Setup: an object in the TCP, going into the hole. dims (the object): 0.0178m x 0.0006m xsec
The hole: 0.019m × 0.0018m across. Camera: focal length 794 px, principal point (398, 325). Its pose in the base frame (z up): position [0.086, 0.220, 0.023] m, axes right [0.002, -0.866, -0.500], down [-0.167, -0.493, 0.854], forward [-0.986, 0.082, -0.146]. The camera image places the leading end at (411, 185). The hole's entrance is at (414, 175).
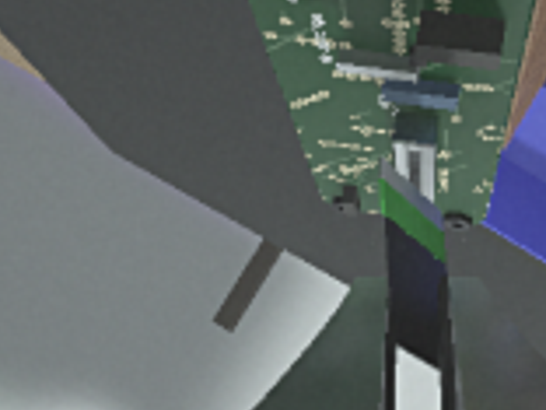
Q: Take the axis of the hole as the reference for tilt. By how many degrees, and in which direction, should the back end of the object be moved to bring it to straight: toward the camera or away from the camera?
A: 16°, away from the camera

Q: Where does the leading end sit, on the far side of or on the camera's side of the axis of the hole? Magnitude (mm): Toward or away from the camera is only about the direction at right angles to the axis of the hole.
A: 6 mm to the camera's side

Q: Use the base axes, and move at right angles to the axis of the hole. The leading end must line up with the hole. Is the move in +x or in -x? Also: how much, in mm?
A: 6 mm -x

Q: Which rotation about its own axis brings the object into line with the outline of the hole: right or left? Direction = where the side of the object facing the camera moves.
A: Right

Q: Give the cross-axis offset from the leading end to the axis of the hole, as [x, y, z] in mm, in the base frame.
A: [-5.9, 0.0, 0.1]

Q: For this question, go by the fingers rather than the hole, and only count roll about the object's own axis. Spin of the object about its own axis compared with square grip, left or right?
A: Left

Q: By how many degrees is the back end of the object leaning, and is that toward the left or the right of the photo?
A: 12°, toward the right.

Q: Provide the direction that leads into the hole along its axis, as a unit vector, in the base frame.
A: [-0.01, 0.36, -0.93]

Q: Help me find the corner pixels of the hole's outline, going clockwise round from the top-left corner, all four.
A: (407, 150), (419, 152), (420, 196), (409, 194)

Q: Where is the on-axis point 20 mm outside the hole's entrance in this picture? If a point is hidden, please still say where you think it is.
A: (394, 295)

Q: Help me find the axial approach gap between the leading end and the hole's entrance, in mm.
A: 4

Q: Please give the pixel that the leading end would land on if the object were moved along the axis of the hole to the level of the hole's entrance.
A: (415, 160)

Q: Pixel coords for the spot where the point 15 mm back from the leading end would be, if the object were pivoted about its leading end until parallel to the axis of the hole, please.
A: (395, 280)
